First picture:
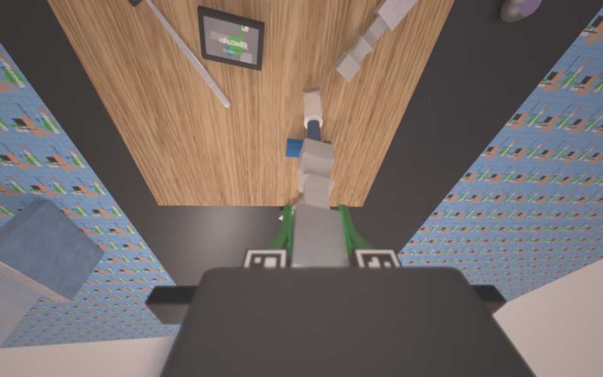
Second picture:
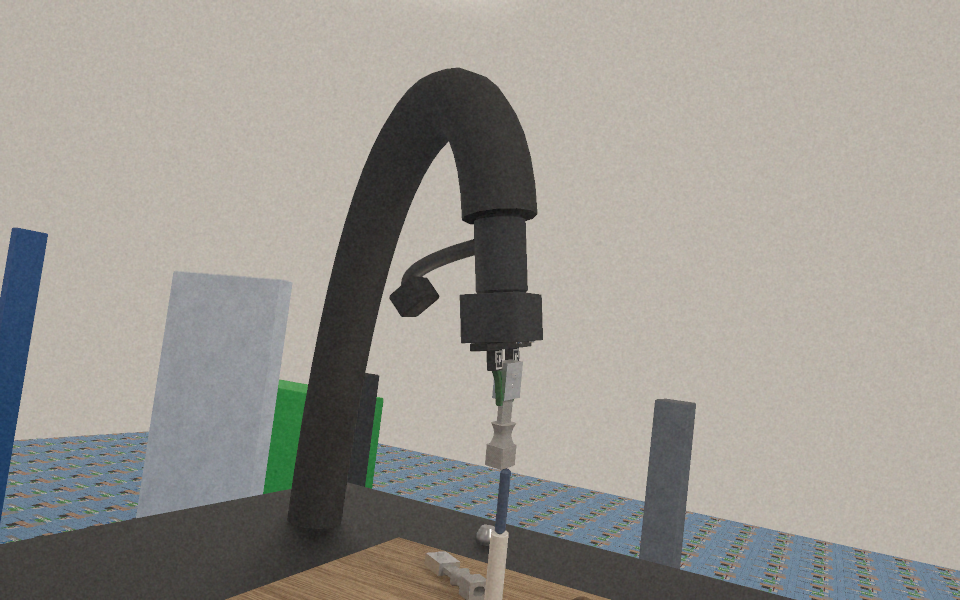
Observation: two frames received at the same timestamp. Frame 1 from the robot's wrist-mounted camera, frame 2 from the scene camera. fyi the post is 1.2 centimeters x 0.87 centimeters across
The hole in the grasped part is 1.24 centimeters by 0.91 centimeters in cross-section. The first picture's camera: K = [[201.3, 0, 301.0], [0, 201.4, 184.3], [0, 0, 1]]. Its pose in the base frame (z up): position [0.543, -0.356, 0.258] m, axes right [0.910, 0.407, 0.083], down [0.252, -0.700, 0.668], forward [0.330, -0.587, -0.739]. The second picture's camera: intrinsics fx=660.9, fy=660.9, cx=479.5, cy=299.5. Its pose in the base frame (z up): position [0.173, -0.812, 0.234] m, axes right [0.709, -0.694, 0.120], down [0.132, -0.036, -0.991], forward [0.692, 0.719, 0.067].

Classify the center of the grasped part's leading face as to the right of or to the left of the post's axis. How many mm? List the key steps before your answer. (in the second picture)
Leading end at (499, 465), post at (506, 469)
Gap along the axis ≈ 2.5 mm
Pushed straight on, it lands at (499, 468)
Its miss has a component of 6.6 px to the left
Scale that way ≈ 1.17 px/mm
Offset = 6.6 / 1.17 = 5.6 mm
Answer: left, 5.6 mm
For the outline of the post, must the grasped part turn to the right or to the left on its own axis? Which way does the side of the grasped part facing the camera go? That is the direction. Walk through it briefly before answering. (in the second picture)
Across its leading end, its midline runs from (491, 462) to (508, 467)
Matched to the post, that would run from (489, 463) to (509, 466)
So it's rolled about 23° to the left
Answer: right
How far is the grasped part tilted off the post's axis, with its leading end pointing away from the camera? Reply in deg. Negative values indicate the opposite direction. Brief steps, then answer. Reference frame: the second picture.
If it were straight, the grasped part would be seen about 74° from end-on
It's seen about 73° from end-on
Its back end leans 74 - 73 = 1° nearer to the camera, so its leading end points further from the camera
Answer: 1
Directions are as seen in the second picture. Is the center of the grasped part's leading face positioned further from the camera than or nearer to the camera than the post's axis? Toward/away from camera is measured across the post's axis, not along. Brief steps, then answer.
The second picture: leading end at (499, 465), post at (506, 469)
The first picture: leading end at (315, 151), post at (314, 156)
Let g be the gap along the axis, d the offset away from the second picture's camera, and s the offset to the right in the second picture
s ≈ -5.6 mm
In the second picture it looks 3.0 mm out along the axis: 0.96 g + 0.28 d = 3.0
In the first picture it looks 0.6 mm across the axis (right is positive): 0.97 d + 0.24 s = 0.6
Solving: g = 2.5 mm, d = 2.0 mm
Answer: further
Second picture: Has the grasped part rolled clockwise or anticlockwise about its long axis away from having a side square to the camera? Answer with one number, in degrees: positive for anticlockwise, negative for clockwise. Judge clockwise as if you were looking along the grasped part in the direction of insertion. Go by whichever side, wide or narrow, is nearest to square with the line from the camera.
-34
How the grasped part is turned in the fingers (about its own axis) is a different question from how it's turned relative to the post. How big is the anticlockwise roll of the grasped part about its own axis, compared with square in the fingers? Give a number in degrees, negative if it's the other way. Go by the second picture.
-14
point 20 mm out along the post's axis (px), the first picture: (315, 172)
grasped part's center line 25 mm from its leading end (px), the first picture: (315, 173)
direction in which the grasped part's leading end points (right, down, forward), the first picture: [0.05, -0.68, 0.73]
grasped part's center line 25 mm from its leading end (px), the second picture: (502, 436)
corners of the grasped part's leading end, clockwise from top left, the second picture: (484, 464), (498, 460), (515, 465), (501, 470)
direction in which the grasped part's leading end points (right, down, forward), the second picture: [-0.09, 0.99, 0.06]
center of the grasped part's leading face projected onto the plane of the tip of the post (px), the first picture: (315, 149)
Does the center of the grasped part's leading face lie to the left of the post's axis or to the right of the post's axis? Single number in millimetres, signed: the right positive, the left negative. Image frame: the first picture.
0.6
